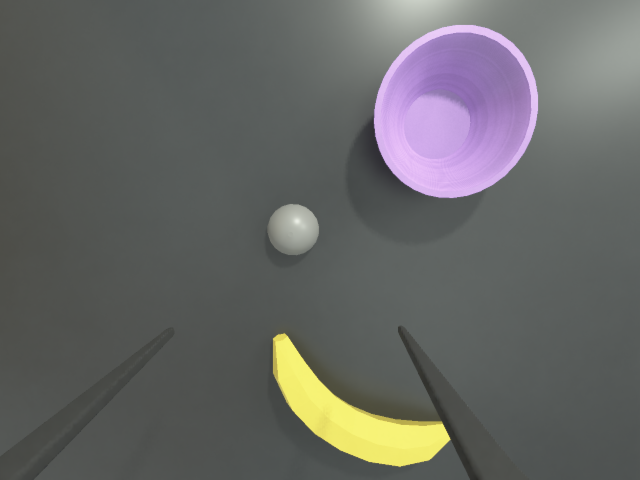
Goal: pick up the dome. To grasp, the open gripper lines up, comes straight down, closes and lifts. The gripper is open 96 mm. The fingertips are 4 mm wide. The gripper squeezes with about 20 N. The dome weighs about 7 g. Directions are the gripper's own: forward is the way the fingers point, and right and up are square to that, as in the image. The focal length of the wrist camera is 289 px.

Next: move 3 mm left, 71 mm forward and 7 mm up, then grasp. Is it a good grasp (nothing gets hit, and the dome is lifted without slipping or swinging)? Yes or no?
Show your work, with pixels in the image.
Open fingertips: (222, 267) and (366, 265)
Their height above the table: 13 mm
Way in: clear.
Between the pads: nothing. They close 9 mm to the side of it.
Answer: No

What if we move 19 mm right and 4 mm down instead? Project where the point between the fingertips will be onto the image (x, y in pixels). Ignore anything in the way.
(330, 337)

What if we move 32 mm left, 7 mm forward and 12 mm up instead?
(213, 298)

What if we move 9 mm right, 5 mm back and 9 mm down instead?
(305, 355)

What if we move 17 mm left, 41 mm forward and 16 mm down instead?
(266, 319)
